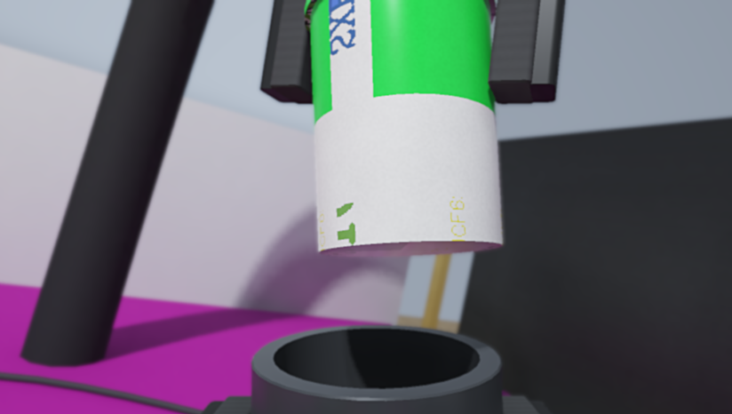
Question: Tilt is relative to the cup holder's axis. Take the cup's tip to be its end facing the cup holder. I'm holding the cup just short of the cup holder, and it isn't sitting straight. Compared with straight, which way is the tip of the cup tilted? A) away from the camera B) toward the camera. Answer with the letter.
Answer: B
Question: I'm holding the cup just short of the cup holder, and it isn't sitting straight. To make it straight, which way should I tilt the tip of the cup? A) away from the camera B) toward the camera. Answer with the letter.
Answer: A
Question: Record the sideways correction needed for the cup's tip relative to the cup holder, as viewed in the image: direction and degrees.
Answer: Left, 2.2°
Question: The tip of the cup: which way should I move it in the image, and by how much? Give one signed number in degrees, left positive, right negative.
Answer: 2.2°
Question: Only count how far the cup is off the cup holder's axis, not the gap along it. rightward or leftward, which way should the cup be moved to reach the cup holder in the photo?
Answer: leftward
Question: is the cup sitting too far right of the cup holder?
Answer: yes
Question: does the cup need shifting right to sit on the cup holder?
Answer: no
